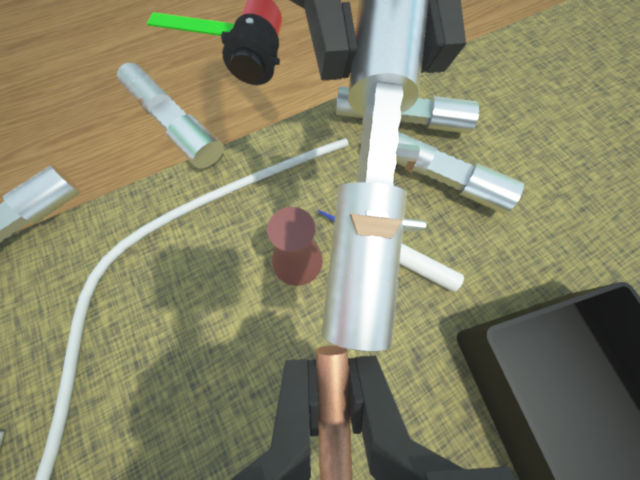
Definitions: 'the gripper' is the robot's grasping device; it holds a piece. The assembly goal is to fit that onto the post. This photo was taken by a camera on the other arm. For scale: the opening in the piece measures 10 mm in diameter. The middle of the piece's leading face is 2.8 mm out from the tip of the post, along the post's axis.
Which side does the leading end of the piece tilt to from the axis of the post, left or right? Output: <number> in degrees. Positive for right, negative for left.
-8

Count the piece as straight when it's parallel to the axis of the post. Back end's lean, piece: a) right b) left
a

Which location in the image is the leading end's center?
[355, 339]

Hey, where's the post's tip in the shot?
[331, 350]

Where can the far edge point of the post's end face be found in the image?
[332, 345]

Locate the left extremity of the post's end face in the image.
[315, 350]

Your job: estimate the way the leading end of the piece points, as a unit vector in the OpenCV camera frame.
[-0.11, 0.99, -0.03]

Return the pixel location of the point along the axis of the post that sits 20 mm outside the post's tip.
[329, 283]

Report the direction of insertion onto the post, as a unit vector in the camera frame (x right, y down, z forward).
[0.03, 1.00, -0.06]

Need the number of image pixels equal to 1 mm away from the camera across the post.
1.0

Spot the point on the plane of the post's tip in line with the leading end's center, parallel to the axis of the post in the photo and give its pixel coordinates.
[356, 348]

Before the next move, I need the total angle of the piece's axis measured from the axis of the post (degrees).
9
